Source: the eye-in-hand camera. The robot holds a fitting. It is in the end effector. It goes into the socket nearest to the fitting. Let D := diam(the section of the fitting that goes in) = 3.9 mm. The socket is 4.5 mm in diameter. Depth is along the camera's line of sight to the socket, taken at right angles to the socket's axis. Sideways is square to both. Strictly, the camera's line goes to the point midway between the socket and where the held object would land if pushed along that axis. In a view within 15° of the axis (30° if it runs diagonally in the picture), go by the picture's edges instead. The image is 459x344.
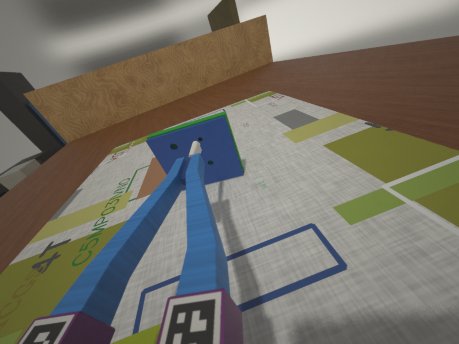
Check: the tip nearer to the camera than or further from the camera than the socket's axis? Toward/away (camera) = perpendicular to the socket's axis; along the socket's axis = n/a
Nearer
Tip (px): [198, 144]
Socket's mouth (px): [200, 139]
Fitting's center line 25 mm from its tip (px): [193, 157]
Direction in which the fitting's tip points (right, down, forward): [-0.01, -0.54, 0.84]
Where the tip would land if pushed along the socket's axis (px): [200, 137]
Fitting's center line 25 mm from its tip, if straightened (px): [193, 158]
